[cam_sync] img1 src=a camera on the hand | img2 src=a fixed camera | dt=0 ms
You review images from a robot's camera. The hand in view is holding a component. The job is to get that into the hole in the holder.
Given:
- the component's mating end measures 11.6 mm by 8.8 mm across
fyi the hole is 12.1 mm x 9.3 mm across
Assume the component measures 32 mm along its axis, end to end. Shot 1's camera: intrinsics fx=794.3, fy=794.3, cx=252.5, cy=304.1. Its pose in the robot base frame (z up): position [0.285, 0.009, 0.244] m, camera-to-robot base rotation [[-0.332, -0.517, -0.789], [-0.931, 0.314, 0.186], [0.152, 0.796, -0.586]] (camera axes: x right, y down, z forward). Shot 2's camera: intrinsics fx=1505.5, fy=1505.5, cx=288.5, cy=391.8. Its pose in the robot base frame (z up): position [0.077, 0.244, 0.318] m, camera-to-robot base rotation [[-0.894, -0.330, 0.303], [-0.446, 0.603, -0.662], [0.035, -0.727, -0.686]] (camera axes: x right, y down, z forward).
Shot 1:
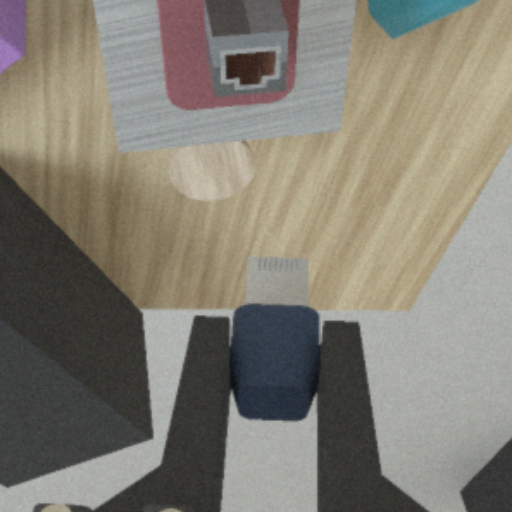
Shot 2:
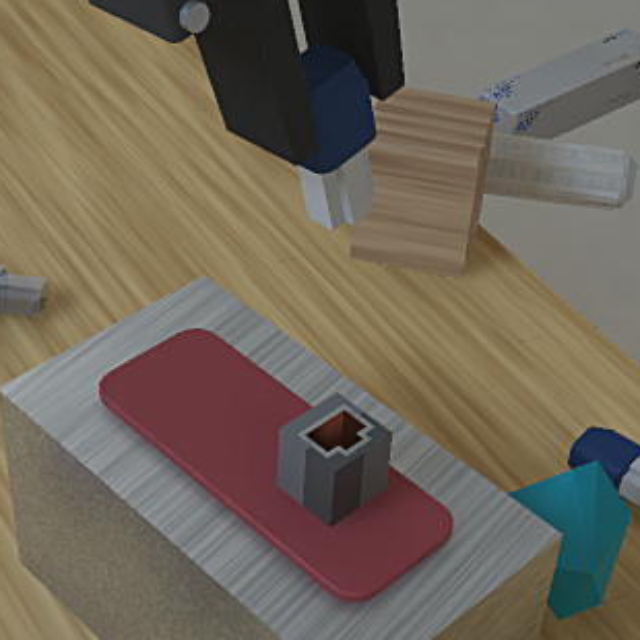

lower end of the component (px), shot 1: [278, 268]
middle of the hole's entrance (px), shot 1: [250, 65]
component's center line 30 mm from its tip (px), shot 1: [273, 393]
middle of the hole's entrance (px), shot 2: [336, 430]
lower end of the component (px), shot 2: [342, 208]
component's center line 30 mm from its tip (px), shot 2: [315, 76]
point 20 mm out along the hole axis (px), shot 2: [341, 363]
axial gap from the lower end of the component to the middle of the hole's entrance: 62 mm
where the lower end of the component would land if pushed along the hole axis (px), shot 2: [325, 441]
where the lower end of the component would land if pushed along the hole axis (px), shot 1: [234, 69]
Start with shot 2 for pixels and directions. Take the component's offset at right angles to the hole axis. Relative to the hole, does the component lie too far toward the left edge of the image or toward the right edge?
It lies too far toward the left edge.
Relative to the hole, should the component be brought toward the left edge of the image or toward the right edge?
It should be brought toward the right edge.
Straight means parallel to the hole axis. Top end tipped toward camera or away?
toward
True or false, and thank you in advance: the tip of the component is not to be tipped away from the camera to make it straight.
True
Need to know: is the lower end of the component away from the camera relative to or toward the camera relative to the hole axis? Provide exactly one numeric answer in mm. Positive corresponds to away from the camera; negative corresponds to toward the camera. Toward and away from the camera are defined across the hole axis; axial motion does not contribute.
-3
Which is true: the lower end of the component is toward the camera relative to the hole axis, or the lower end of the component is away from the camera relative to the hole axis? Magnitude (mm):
toward, 3 mm
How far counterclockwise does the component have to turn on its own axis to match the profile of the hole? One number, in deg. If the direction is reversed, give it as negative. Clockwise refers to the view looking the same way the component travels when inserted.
0
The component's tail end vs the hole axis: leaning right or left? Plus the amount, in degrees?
left, 12 degrees
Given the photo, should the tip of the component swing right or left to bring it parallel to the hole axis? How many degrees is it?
left, 12 degrees
